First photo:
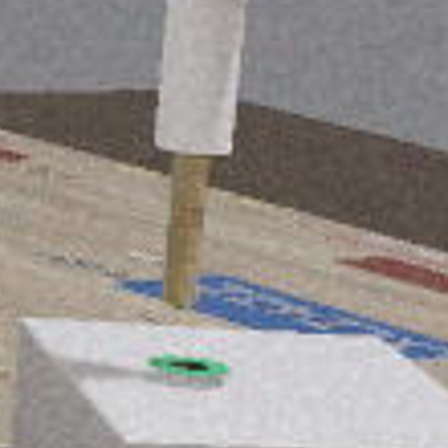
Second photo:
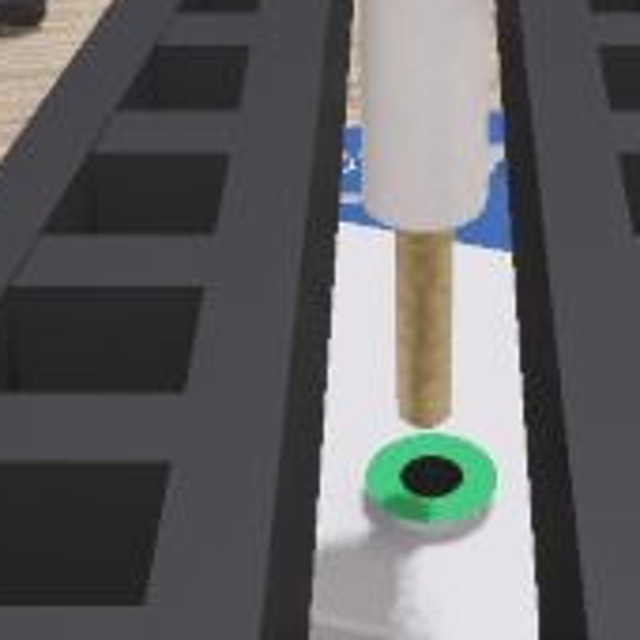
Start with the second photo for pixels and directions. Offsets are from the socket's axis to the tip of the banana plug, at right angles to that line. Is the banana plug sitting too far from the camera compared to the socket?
No
